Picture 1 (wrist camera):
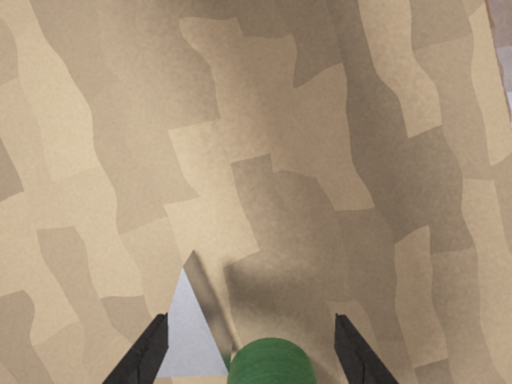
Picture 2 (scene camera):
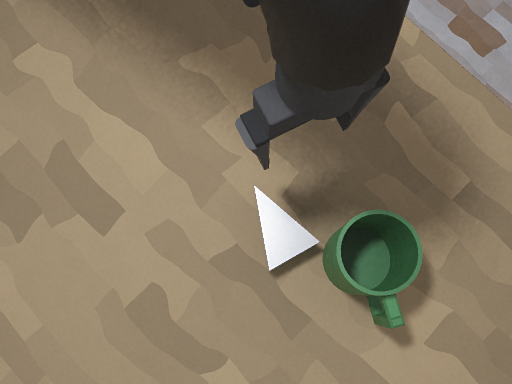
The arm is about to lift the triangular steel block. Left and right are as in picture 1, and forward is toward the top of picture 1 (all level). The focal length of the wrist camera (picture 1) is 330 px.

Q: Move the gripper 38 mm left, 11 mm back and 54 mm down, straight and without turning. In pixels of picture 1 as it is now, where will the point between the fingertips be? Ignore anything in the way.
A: (187, 298)

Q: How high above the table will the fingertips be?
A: 65 mm

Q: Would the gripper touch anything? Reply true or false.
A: false
